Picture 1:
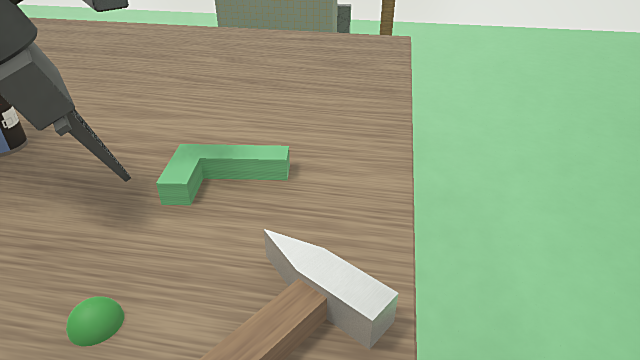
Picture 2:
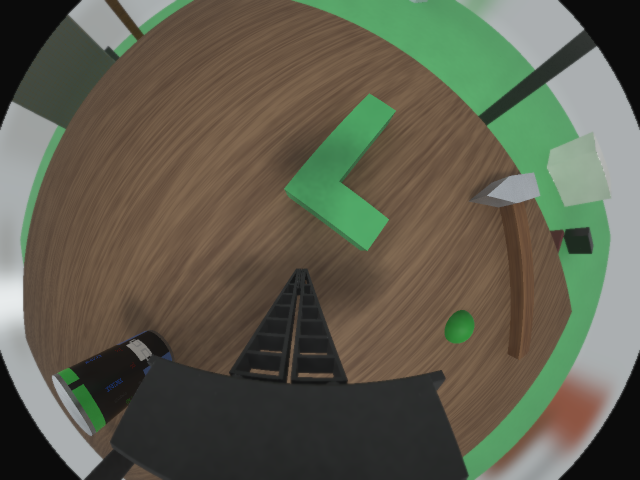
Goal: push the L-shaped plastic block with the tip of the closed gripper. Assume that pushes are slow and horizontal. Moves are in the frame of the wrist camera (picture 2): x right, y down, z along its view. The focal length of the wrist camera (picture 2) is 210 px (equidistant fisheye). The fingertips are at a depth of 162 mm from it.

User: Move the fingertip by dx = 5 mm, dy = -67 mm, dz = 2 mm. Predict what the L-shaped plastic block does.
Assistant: It slides, and turns clockwise by about 10° (seen from above).

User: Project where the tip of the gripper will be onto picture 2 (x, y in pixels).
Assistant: (308, 187)

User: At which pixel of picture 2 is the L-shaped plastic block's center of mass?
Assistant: (346, 167)

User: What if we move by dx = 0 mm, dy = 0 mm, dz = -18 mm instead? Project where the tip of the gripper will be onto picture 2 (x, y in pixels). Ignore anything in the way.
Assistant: (299, 276)

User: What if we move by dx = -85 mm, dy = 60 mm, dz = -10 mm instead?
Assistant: (206, 337)
